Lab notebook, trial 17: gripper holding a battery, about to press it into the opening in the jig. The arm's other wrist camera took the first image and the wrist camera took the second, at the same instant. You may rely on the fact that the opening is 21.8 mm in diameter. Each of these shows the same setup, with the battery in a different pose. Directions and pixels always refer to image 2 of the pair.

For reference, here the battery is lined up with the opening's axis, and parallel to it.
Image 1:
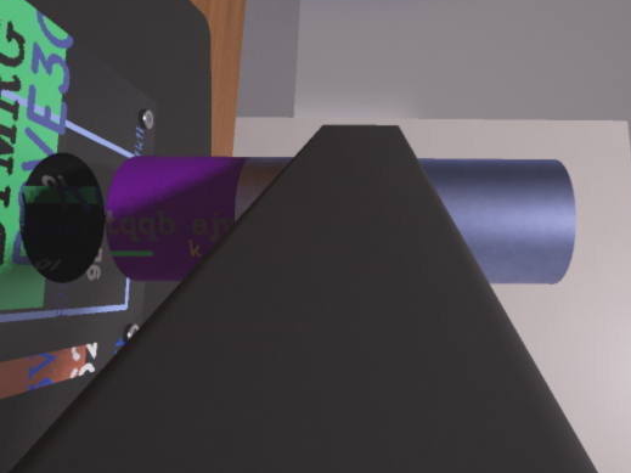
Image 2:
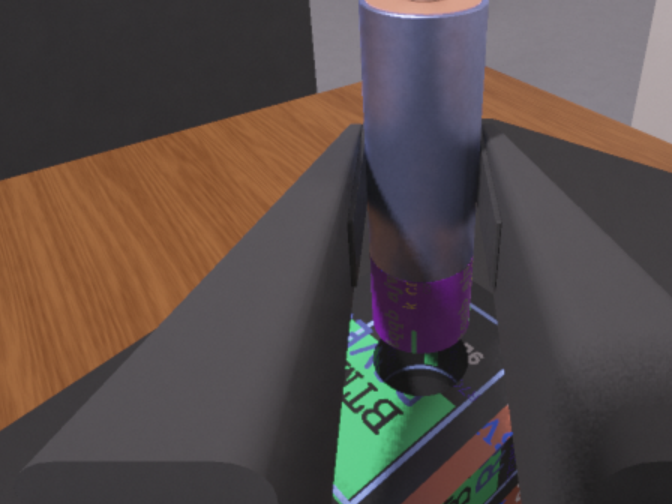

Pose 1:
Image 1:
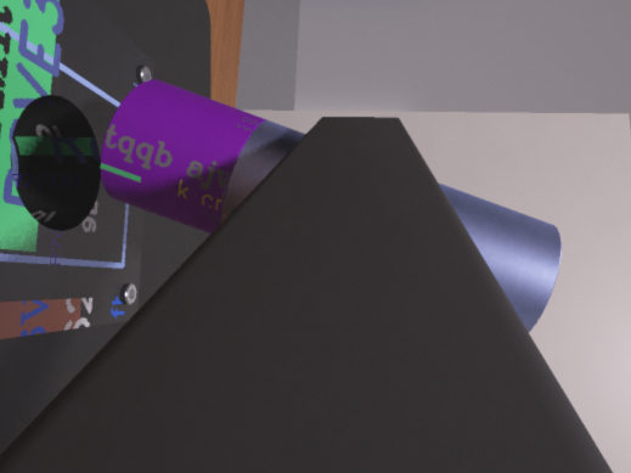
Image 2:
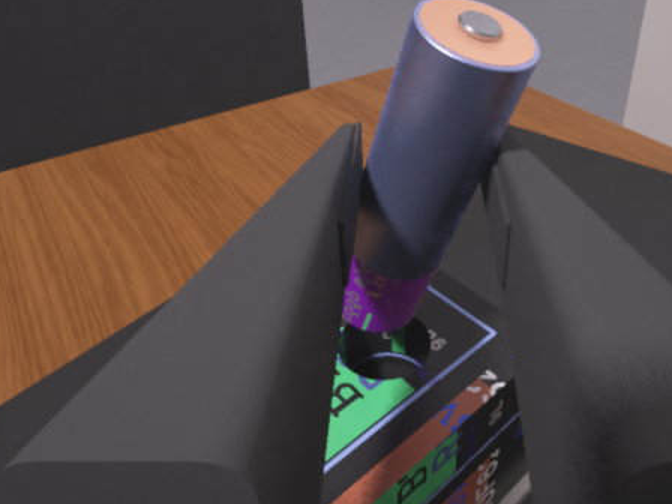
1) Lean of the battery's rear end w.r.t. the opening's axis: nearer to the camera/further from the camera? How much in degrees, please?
12.7 deg nearer
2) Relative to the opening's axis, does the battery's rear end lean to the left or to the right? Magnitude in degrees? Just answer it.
14.9 deg right
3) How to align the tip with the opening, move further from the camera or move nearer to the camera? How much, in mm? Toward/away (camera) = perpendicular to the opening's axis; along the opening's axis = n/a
4.0 mm nearer
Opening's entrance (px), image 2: x=384, y=342
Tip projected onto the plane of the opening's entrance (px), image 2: x=375, y=330
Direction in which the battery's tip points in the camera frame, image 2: [-0.27, 0.72, 0.63]
